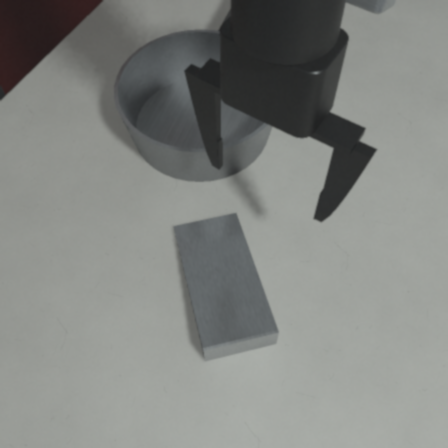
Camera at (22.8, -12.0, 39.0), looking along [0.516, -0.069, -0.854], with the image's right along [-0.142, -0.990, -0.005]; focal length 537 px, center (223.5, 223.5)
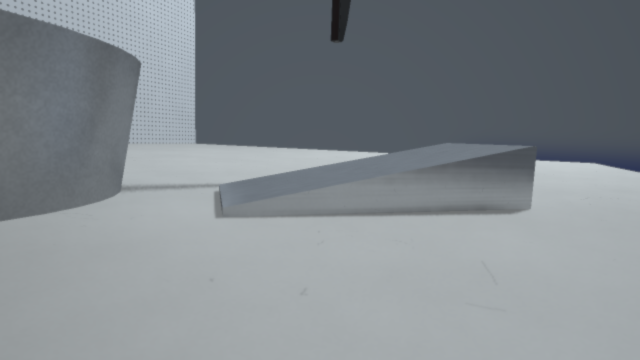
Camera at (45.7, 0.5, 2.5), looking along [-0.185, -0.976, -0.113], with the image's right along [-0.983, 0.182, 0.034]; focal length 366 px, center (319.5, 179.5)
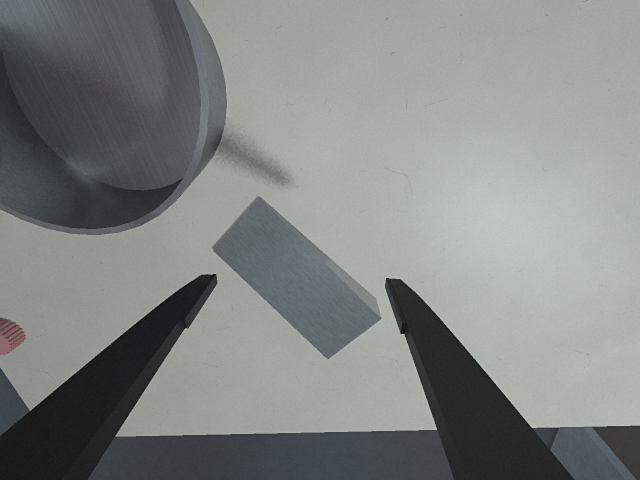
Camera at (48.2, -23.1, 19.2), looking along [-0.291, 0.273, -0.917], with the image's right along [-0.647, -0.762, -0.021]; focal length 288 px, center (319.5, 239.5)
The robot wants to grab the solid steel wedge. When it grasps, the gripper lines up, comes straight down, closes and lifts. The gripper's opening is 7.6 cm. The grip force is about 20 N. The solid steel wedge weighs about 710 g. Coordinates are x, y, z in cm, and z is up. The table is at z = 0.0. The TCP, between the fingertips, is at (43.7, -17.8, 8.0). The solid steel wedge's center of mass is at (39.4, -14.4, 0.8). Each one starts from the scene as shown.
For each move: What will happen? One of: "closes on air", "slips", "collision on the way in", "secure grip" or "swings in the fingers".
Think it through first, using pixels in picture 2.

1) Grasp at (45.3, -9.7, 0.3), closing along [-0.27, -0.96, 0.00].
Open fingertips: (212, 260) and (288, 195)
Their height above the table: 0.3 cm
Way in: a finger hits the solid steel wedge at (295, 181).
Answer: collision on the way in

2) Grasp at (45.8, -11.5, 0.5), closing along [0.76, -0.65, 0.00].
Open fingertips: (169, 185) and (355, 211)
Their height above the table: 0.5 cm
Way in: a finger hits the pan at (132, 56).
Answer: collision on the way in

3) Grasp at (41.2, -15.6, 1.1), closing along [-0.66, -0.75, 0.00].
Open fingertips: (307, 175) and (382, 165)
Their height above the table: 1.1 cm
Way in: clear.
The fingers overlap it by 0.6 cm from their tips.
They meet a corner or a slope.
That's too steep for friction to hold.
Answer: slips

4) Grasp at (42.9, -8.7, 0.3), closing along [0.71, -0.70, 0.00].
Open fingertips: (254, 204) and (522, 251)
Their height above the table: 0.3 cm
Way in: a finger hits the solid steel wedge at (258, 198).
Answer: collision on the way in

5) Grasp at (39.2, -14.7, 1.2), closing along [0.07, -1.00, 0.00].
Open fingertips: (369, 163) and (455, 180)
Their height above the table: 1.2 cm
Way in: clear.
The fingers overlap it by 0.6 cm from their tips.
Width at the pads: 5.4 cm
Once gripped, the pads press on it head-on.
Weight: about 710 g
Center of mass: (399, 179), 0.4 cm horizontally from the middle of where it's gripped
The pads can hold that.
Answer: secure grip
